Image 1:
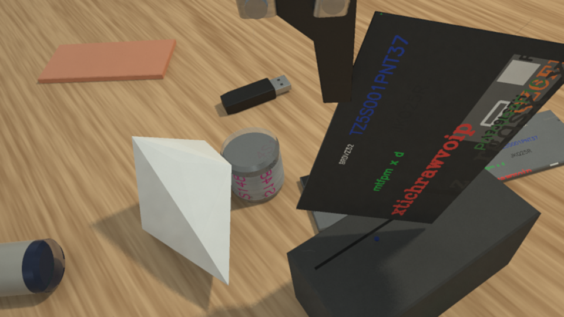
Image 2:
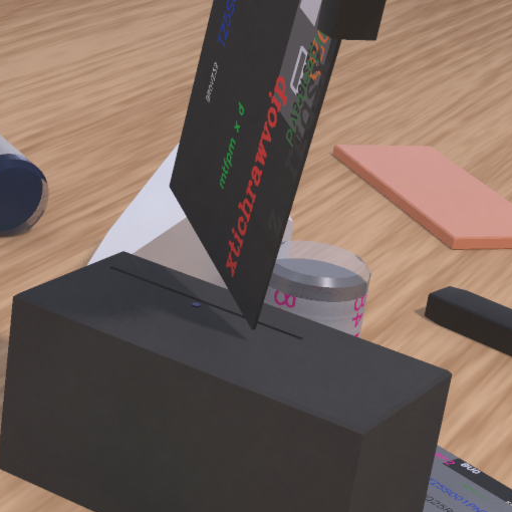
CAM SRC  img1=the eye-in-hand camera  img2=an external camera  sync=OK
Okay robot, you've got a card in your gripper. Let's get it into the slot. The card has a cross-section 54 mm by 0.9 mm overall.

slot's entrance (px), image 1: [371, 232]
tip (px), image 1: [365, 215]
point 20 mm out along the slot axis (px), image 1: [373, 205]
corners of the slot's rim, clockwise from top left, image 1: [316, 266], [419, 199], [421, 201], [318, 268]
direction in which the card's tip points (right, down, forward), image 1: [-0.18, 0.59, 0.78]
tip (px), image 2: [210, 255]
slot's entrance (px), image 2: [203, 302]
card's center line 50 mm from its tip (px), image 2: [258, 74]
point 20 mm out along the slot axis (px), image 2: [215, 222]
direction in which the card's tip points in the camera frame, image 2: [-0.22, 0.73, 0.64]
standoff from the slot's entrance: 10.7 mm
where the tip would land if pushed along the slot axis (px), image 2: [204, 297]
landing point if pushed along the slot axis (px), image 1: [364, 230]

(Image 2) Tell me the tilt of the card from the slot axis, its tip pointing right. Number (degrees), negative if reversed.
-5

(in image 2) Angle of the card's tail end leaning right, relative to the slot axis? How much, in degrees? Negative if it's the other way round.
5

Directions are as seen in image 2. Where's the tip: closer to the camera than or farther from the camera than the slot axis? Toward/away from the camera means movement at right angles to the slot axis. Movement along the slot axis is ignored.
farther

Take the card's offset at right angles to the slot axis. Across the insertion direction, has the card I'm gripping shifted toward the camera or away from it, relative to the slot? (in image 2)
It has shifted away from the camera.

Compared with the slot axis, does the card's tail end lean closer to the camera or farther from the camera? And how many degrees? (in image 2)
closer, 16 degrees

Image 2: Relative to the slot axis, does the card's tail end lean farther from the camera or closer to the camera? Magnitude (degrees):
closer, 16 degrees

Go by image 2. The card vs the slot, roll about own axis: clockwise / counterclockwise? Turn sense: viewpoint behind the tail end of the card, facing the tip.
clockwise

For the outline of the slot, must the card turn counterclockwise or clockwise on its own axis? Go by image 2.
counterclockwise
